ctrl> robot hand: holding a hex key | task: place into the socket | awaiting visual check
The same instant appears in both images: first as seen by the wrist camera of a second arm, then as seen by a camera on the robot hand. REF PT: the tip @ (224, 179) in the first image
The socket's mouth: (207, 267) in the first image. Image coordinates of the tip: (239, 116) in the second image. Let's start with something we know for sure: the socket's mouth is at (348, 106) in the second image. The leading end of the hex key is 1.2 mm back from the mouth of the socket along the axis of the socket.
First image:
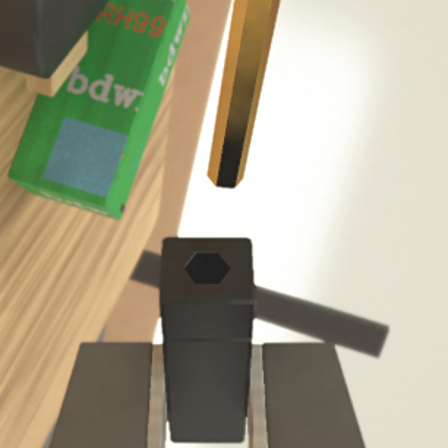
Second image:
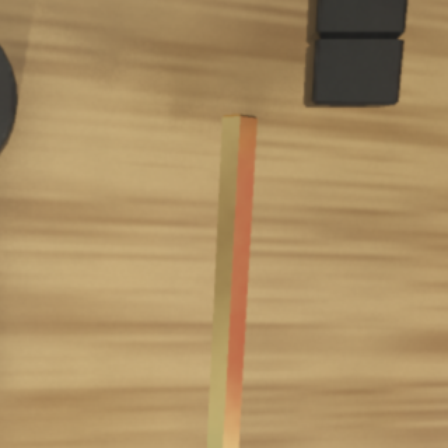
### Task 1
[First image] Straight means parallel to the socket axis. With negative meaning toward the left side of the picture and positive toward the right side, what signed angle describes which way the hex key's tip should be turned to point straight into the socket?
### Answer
+7°

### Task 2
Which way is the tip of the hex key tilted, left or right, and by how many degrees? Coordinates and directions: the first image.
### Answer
Left, 7 degrees

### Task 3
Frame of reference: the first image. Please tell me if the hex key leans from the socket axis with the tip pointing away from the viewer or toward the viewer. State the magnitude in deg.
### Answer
Toward, 2 degrees

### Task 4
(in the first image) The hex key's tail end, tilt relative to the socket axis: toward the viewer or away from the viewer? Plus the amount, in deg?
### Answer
Away, 2 degrees

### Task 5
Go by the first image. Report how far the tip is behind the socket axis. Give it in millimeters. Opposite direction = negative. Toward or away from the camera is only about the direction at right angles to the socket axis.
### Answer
13.2
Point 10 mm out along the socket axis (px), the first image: (207, 206)
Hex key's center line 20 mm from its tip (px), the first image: (249, 40)
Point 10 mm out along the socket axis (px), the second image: (342, 191)
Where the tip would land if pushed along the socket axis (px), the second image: (239, 105)
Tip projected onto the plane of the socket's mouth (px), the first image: (224, 186)
